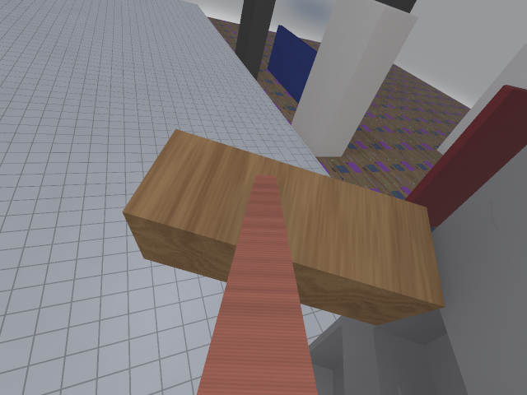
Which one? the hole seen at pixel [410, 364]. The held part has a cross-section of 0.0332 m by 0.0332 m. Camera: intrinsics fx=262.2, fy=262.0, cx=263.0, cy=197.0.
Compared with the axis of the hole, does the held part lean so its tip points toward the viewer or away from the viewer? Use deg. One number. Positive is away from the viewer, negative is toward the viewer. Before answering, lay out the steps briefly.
If it were straight, the held part would be seen about 58° from end-on
It's seen about 57° from end-on
Its rear end leans 58 - 57 = 1° toward the viewer, so its tip points away from the viewer
Final answer: 1
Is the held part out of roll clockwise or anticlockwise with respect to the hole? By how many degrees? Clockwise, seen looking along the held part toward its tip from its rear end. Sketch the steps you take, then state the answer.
Across its tip, its midline runs from (396, 229) to (405, 317)
Matched to the hole, that would run from (390, 234) to (413, 314)
So it's rolled about 13° clockwise
Final answer: 13 deg clockwise
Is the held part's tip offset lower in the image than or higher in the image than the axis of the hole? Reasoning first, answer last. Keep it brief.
Tip at (400, 268), hole at (410, 364)
Gap along the axis ≈ 2.2 mm
Pushed straight in, it lands at (406, 270)
Its miss has a component of 88.3 px toward the top of the picture
Scale that way ≈ 3.18 px/mm
Offset = 88.3 / 3.18 = 27.8 mm
Final answer: Higher
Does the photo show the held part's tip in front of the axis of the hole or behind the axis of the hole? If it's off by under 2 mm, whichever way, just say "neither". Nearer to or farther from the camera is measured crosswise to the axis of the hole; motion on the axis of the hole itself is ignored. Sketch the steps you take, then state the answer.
Tip at (400, 268), hole at (410, 364)
Gap along the axis ≈ 2.2 mm
Pushed straight in, it lands at (406, 270)
Its miss has a component of 18.7 px away from the viewer
Scale that way ≈ 2.04 px/mm
Offset = 18.7 / 2.04 = 9.2 mm
Final answer: Behind
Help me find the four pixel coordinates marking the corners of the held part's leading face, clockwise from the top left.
(373, 245), (426, 207), (445, 307), (376, 325)
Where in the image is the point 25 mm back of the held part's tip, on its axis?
(334, 249)
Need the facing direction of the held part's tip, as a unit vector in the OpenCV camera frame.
[0.96, 0.29, 0.05]
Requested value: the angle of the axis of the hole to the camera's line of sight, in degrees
55
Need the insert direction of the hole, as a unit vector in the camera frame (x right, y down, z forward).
[0.95, 0.32, 0.03]
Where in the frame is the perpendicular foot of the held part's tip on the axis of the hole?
(403, 362)
